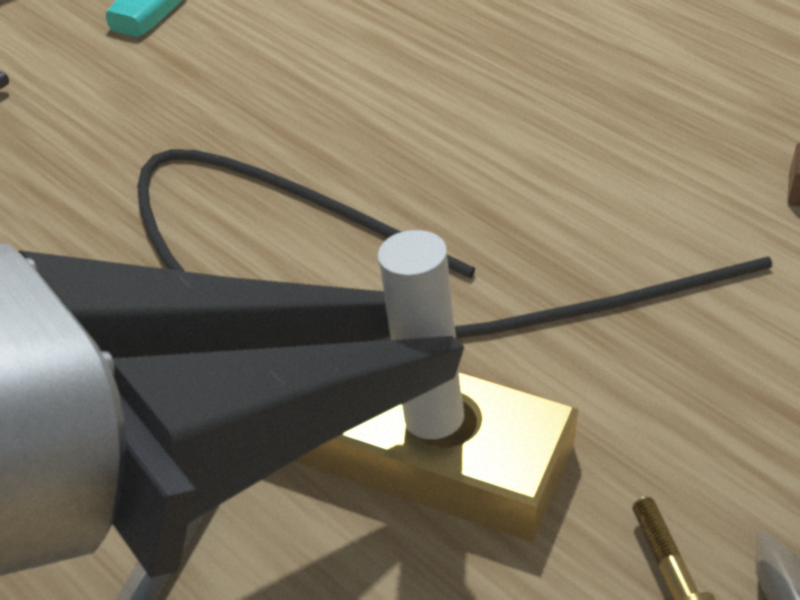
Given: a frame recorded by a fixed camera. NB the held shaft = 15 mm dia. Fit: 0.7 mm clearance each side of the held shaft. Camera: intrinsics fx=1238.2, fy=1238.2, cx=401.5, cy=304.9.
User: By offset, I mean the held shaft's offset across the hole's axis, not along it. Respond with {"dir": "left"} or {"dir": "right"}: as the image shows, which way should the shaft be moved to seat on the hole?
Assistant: {"dir": "right"}

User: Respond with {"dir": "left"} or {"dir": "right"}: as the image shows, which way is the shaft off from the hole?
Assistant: {"dir": "left"}

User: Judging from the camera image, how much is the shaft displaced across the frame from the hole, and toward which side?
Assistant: 2.7 mm toward the left

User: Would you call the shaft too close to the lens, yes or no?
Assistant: Yes

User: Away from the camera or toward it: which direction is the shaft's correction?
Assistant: Away from the camera.

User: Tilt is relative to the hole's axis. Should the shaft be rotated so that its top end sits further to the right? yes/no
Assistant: yes

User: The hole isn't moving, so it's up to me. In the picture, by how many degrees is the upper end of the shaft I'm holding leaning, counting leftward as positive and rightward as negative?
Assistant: 5.1°

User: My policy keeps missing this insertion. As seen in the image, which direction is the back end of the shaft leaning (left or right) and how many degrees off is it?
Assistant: Left, 5.1 degrees

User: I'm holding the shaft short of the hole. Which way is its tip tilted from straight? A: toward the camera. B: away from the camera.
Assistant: A
